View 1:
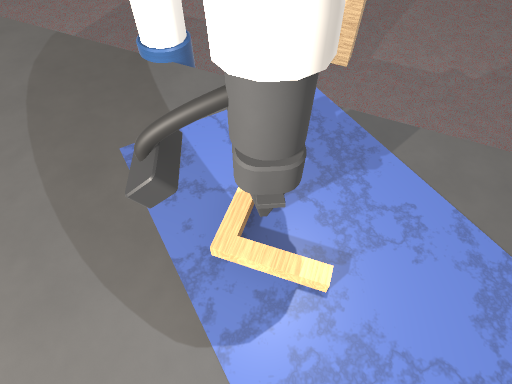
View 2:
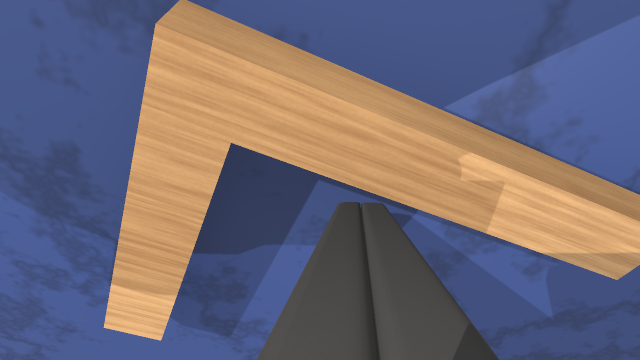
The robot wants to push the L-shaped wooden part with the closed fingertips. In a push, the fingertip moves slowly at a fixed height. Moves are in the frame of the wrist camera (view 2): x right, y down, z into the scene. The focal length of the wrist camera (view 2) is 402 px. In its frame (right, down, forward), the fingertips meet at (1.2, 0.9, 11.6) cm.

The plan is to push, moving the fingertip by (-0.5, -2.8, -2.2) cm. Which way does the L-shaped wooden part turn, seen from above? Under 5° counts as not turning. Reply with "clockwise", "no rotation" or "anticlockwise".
anticlockwise
